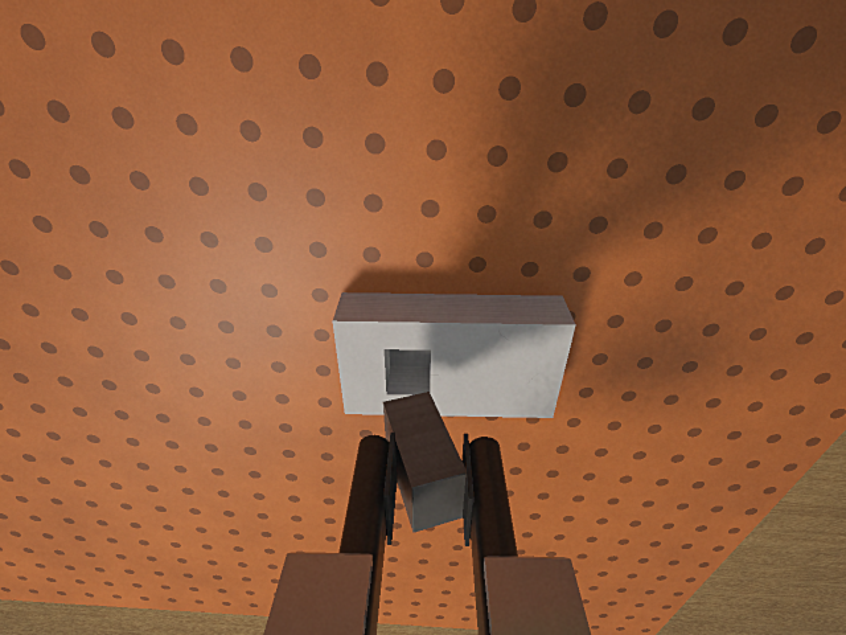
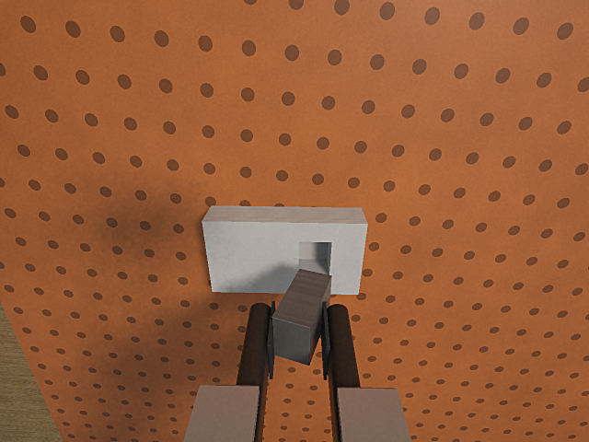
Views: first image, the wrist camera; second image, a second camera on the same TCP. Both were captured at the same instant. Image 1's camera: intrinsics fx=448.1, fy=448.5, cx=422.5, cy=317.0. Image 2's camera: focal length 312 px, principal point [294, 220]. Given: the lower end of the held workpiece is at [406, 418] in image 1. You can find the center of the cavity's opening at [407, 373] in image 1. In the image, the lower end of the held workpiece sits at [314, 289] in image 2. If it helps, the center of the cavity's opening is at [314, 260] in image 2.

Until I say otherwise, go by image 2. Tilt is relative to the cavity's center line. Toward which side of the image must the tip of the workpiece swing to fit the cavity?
Left
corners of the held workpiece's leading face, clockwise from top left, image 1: [382, 401], [429, 390], [428, 434], [385, 445]
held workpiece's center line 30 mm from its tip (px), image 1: [432, 487]
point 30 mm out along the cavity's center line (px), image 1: [404, 429]
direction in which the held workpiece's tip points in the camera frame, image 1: [-0.30, -0.54, 0.79]
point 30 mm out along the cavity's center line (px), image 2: [316, 293]
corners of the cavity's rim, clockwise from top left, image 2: [299, 241], [331, 242], [329, 277], [298, 276]
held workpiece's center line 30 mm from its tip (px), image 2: [295, 331]
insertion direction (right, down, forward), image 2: [0.02, -0.46, 0.89]
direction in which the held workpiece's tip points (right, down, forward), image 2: [0.34, -0.44, 0.83]
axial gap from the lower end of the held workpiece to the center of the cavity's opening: 25.8 mm
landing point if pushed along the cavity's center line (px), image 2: [313, 261]
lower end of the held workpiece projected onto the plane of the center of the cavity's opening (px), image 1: [409, 371]
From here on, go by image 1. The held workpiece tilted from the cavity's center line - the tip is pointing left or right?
left
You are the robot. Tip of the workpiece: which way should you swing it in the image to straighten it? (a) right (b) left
a
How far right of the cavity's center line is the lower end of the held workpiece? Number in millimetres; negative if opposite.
0.8
